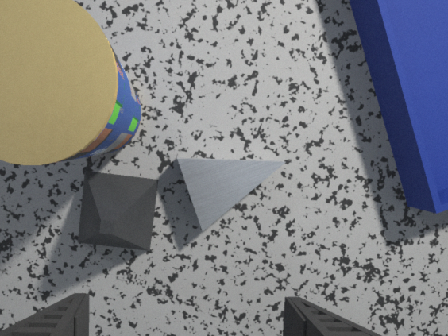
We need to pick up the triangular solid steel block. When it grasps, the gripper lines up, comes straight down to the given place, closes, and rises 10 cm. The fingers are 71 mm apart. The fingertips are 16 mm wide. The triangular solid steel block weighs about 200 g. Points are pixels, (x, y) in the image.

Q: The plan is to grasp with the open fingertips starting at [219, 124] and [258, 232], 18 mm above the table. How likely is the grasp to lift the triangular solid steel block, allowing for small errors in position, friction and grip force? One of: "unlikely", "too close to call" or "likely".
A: too close to call
